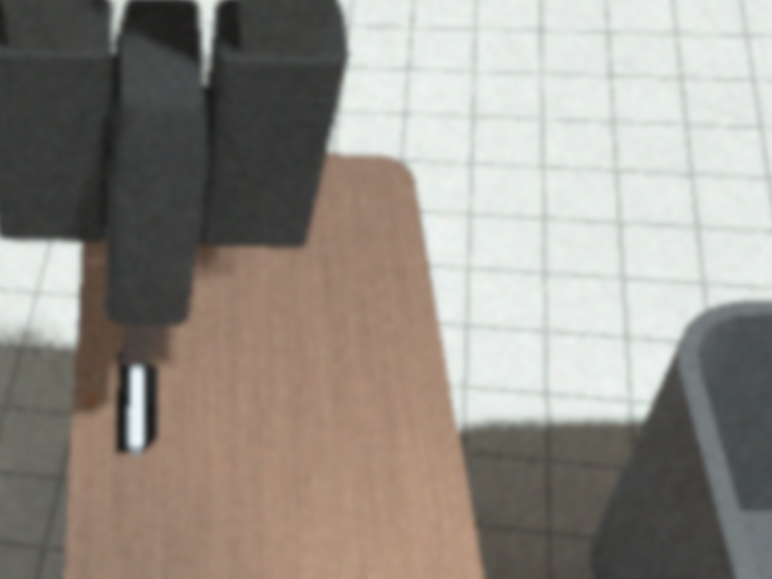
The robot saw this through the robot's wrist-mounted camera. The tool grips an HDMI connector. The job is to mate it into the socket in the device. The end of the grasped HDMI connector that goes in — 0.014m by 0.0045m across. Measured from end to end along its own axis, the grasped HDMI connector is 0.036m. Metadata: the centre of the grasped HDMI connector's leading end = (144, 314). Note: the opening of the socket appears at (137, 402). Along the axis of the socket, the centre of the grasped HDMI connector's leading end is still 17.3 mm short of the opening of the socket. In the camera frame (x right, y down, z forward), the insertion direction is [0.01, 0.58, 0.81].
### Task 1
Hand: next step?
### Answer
It's lined up and straight, so guide it straight in.
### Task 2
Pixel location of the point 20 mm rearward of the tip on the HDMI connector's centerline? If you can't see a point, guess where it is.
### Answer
(152, 185)
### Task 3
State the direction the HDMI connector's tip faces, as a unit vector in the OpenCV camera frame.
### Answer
[0.00, 0.59, 0.81]
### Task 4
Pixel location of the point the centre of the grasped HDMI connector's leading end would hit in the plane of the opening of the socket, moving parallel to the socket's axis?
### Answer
(138, 402)
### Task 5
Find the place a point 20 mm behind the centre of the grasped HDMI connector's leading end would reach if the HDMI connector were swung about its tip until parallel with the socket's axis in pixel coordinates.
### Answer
(151, 186)
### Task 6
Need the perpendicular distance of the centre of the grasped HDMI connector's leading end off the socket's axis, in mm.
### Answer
0.2
